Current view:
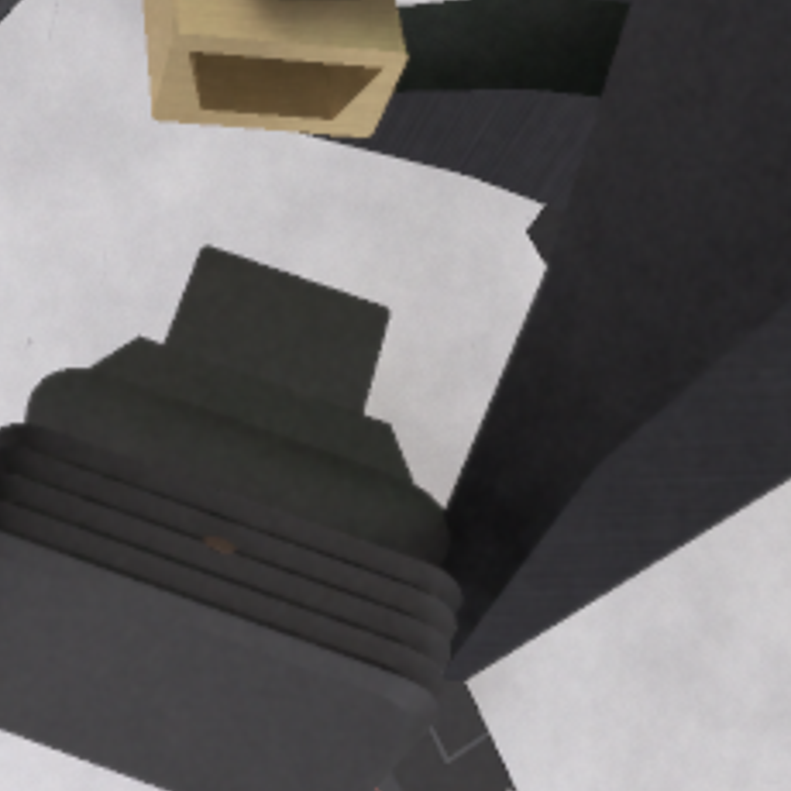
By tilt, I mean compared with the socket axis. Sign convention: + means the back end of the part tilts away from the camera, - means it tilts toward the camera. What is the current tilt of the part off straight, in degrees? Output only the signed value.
-12
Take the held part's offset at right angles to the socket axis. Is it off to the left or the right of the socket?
left
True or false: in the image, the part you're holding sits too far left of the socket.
True
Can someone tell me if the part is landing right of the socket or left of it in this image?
It's landing left of it.
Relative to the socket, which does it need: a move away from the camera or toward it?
toward
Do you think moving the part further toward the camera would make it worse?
No
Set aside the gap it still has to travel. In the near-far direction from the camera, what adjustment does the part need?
Move it nearer the camera.
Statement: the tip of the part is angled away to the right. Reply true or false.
true
